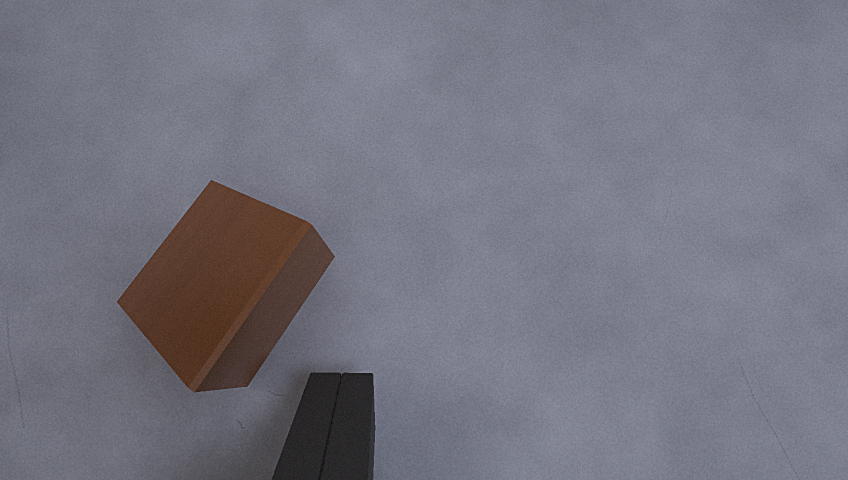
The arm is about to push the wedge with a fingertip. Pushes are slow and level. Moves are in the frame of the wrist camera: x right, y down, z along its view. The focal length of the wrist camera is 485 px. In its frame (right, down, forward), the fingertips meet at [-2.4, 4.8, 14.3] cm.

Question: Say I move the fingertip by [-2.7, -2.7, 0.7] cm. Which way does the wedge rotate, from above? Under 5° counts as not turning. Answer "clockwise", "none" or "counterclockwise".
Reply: none

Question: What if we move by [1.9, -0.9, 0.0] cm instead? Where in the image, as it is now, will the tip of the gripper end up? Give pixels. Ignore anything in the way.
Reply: [409, 372]
